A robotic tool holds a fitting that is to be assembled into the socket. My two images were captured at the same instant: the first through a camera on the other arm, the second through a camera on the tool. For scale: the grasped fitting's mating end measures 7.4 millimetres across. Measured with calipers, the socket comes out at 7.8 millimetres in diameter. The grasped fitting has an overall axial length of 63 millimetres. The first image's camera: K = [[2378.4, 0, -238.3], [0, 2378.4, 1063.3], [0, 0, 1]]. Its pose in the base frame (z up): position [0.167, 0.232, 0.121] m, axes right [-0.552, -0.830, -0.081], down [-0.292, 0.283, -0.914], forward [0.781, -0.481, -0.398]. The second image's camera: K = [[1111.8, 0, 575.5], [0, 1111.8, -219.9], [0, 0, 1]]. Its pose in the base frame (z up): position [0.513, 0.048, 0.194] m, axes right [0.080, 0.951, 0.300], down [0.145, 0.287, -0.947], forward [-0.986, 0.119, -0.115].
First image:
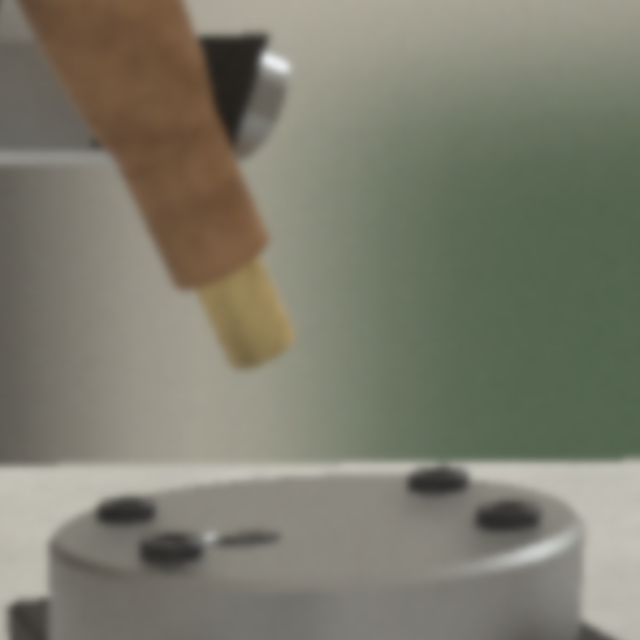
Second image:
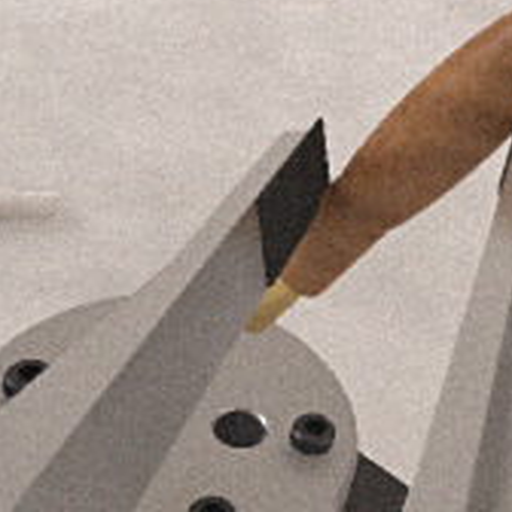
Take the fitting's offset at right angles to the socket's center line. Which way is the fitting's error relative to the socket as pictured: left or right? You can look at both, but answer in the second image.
Left

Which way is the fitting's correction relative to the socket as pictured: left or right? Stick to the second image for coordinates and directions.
Right

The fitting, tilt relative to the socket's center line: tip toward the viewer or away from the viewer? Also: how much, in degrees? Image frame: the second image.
Away, 6 degrees

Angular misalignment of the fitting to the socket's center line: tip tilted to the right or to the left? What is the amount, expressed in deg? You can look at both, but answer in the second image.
Left, 28 degrees

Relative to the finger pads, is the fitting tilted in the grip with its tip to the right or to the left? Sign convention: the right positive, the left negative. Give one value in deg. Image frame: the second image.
-51
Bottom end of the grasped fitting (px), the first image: x=262, y=350
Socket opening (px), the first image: x=242, y=538
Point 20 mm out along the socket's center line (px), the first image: x=242, y=347
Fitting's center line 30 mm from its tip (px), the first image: x=145, y=94
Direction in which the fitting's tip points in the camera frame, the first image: [0.50, 0.70, 0.51]
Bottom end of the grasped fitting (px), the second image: x=247, y=312
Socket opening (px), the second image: x=240, y=427
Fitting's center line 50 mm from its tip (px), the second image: x=483, y=91
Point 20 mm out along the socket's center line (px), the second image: x=275, y=309
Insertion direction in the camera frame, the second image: [-0.30, 0.95, 0.11]
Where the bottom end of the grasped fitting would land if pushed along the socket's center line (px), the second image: x=213, y=425
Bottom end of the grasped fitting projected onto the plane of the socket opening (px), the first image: x=262, y=531

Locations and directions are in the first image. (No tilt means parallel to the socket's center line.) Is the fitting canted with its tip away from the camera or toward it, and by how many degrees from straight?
Tip away from the camera, 17°

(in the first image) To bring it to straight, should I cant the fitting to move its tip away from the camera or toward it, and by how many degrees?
Tip toward the camera, 17°

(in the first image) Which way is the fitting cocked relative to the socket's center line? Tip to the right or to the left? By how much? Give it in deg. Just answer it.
Right, 23 degrees

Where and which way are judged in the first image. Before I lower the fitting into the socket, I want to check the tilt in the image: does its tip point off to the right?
Yes
